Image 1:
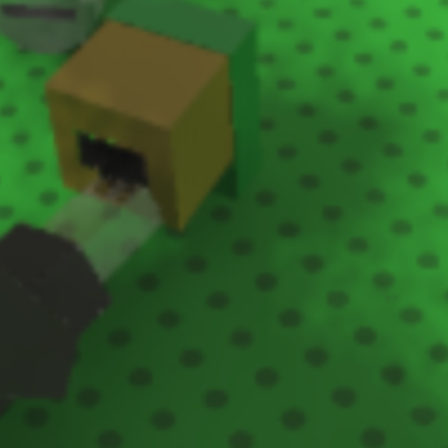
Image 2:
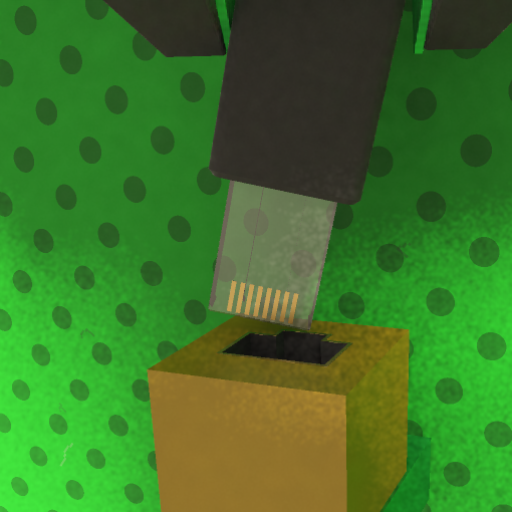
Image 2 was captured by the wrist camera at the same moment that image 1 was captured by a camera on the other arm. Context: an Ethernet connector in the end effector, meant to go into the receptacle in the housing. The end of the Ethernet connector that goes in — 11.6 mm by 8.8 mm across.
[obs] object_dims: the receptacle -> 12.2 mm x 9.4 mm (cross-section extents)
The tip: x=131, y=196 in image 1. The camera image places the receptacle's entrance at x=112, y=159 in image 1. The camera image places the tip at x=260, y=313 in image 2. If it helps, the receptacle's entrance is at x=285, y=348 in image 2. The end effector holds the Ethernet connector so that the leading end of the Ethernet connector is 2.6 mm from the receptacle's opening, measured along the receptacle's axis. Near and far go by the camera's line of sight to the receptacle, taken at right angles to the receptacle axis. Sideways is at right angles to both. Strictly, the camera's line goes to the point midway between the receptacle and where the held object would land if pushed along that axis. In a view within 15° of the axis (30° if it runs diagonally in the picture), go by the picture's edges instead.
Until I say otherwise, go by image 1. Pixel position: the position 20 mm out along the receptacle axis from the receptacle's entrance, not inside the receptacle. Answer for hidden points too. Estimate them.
x=41, y=246
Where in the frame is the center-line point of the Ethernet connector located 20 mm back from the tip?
x=42, y=282
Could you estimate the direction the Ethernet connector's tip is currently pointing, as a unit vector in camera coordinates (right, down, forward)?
[0.54, -0.55, 0.64]
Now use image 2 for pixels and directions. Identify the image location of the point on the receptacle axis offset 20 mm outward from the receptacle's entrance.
x=278, y=164
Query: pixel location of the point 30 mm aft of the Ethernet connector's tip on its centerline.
x=313, y=39
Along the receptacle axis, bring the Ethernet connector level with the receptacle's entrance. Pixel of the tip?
x=261, y=334
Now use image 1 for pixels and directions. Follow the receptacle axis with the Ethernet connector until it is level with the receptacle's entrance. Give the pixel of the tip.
x=140, y=185
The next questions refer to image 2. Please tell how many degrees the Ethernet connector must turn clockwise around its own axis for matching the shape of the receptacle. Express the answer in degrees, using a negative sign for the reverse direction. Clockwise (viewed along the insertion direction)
21.4
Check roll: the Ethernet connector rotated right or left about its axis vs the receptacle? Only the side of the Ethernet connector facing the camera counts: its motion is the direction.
right
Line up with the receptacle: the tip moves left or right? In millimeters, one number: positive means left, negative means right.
-2.6
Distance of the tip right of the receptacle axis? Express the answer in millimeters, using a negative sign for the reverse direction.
-2.6
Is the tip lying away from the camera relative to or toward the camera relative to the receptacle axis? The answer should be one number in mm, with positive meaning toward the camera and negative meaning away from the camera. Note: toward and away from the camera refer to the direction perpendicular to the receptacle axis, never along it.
-5.2
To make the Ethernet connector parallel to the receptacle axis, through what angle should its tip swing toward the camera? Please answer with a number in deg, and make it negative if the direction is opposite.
-0.2
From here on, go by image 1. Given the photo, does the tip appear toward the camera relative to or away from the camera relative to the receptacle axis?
away
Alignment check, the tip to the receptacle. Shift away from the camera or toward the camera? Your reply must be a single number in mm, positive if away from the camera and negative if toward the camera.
-0.6
